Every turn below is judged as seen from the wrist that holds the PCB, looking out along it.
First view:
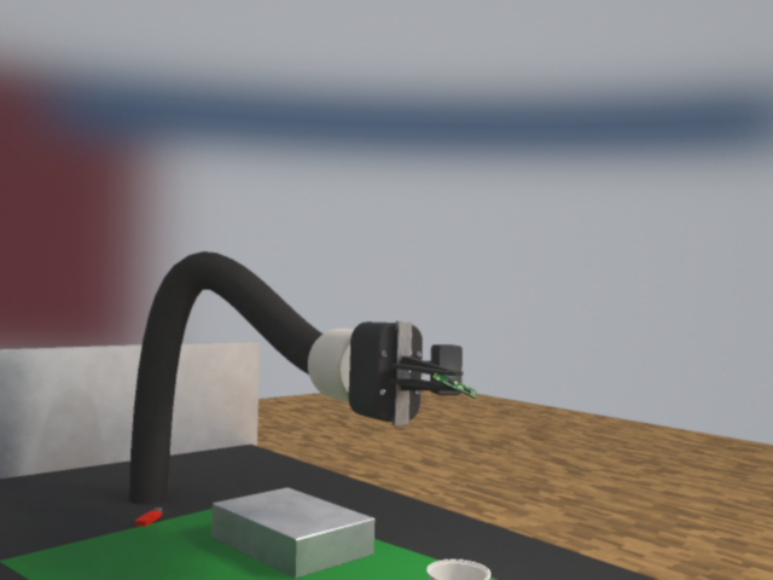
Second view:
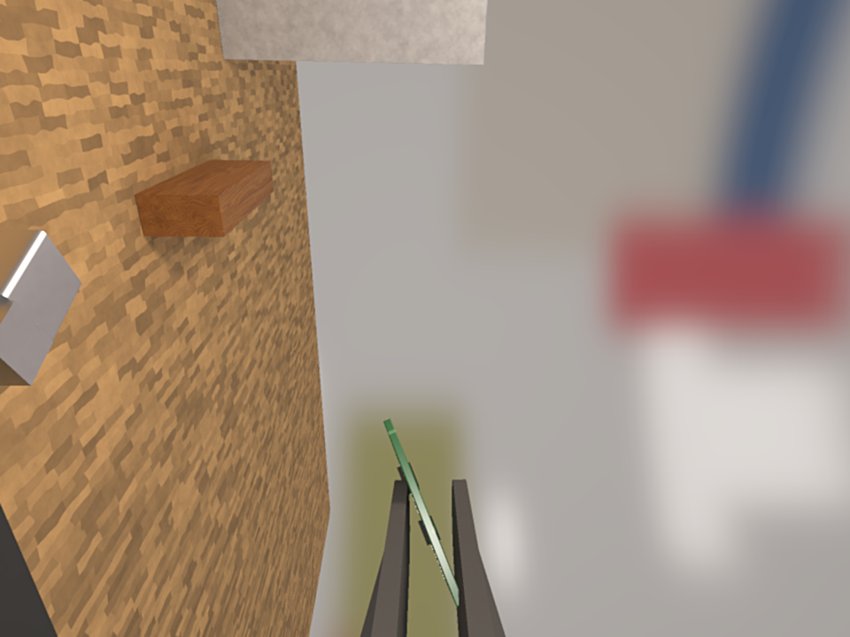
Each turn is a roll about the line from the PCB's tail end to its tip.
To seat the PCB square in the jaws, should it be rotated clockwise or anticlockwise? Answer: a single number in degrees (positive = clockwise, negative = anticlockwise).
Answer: 22.4
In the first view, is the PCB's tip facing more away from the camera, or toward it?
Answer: Toward
